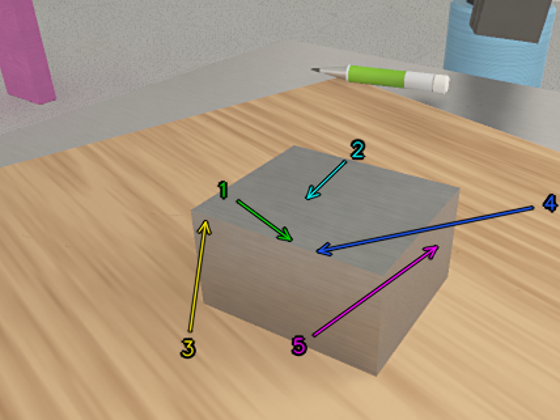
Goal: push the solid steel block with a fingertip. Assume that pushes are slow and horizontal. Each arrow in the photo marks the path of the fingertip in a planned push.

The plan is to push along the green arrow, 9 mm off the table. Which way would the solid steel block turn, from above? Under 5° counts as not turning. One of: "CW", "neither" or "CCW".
neither
